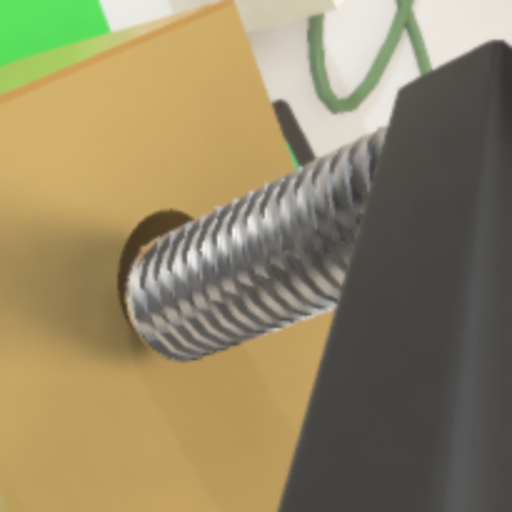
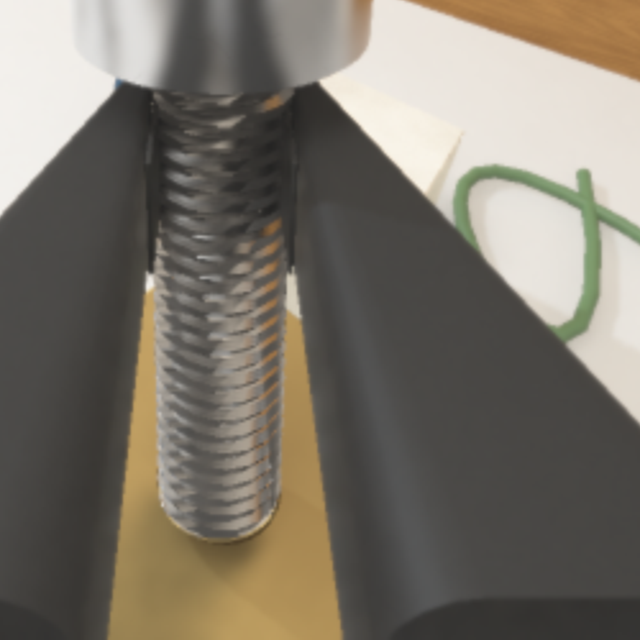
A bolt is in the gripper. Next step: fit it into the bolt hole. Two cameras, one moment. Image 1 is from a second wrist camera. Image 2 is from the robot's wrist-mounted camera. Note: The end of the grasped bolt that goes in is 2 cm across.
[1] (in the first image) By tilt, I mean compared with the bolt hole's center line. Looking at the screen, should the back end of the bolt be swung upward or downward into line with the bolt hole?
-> downward
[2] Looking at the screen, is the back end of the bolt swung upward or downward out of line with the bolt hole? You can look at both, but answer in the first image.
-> upward
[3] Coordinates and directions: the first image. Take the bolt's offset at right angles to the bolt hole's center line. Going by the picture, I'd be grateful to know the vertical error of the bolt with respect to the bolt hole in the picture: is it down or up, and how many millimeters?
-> Down, 3 mm
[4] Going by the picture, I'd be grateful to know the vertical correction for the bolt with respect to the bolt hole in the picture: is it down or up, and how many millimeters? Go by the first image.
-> Up, 3 mm
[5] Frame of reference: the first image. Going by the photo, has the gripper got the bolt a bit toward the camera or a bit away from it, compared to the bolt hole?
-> A bit toward the camera, 2 mm.
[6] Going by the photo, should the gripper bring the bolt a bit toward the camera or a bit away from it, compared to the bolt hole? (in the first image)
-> A bit away from the camera, 2 mm.
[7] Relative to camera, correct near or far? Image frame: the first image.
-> Far
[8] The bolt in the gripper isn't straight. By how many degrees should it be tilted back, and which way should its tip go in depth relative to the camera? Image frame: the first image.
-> 5.3°, tip toward the camera
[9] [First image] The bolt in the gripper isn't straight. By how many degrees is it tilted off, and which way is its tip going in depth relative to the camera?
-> 5.3°, tip away from the camera
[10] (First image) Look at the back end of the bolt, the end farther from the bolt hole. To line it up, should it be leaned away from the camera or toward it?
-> Away
